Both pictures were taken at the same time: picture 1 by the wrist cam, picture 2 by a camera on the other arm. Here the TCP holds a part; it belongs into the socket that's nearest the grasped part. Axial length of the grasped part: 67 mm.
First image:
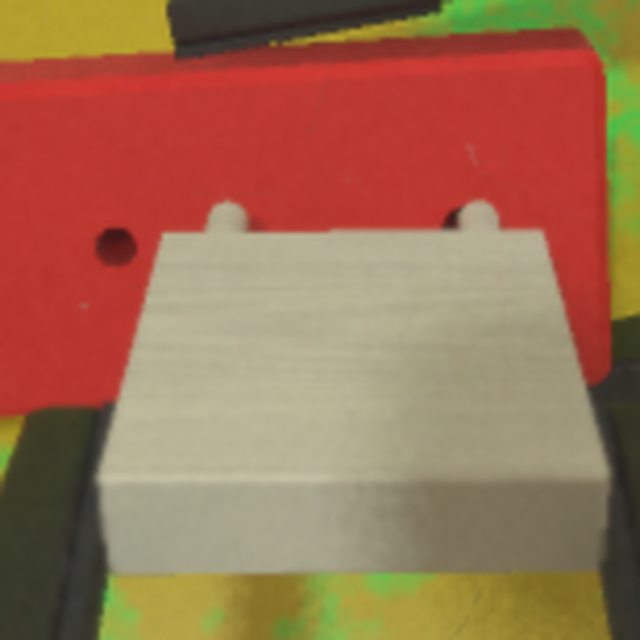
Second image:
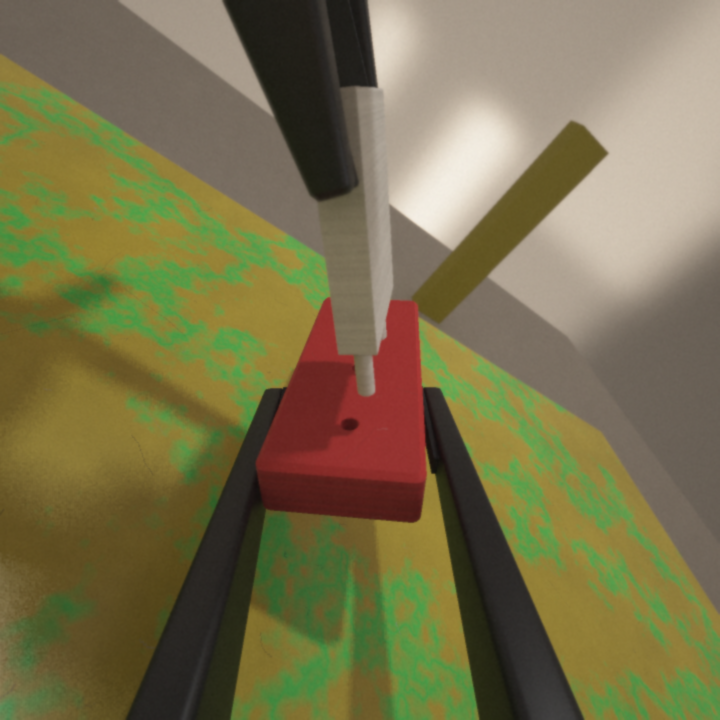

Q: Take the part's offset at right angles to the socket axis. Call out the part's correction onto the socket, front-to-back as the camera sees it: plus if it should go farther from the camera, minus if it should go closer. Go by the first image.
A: +5.8 mm
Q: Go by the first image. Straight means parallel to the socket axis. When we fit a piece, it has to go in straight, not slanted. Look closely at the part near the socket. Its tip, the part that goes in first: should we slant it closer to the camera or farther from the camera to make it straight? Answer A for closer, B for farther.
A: B
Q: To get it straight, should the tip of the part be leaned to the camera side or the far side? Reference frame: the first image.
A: Lean it 6° to the far side.
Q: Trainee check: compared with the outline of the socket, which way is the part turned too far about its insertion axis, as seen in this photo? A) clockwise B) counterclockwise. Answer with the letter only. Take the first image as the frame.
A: A
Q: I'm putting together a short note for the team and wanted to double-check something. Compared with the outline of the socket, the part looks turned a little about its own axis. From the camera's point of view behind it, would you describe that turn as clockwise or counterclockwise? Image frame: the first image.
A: Clockwise
